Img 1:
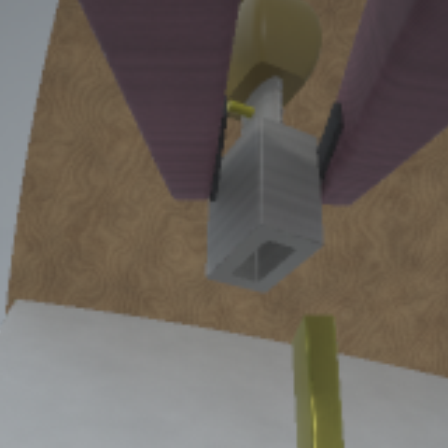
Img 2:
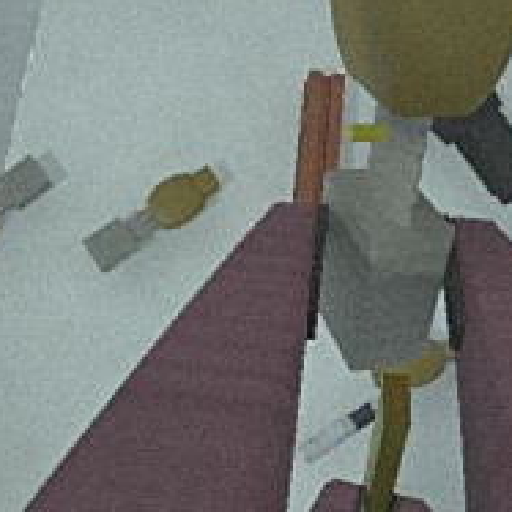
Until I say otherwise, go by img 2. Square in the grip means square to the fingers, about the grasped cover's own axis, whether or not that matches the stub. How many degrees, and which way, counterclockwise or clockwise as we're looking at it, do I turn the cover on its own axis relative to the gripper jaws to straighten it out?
22 degrees clockwise
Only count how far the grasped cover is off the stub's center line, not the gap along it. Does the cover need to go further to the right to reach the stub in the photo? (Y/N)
Y
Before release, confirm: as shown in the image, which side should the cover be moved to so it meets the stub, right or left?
Right
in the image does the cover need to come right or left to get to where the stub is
right
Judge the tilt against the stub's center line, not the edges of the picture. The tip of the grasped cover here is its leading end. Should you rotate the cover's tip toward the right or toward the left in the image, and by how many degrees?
Toward the right, 2°
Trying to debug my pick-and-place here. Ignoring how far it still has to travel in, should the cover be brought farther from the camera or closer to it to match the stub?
Closer
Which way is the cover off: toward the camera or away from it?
Away from the camera, 2.3 mm.
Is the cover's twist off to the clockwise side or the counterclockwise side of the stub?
counterclockwise
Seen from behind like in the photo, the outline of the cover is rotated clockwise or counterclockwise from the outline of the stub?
counterclockwise
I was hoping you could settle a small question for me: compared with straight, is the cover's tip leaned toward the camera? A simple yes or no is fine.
Yes
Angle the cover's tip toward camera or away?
away
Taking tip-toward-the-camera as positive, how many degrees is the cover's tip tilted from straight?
3 degrees
